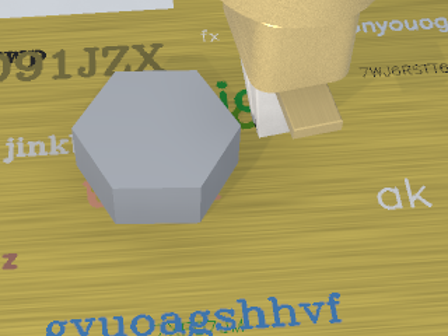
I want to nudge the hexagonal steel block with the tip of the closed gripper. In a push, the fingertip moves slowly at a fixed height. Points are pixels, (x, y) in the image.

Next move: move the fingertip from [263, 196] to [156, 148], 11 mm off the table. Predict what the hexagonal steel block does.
It slides along with almost no turn.
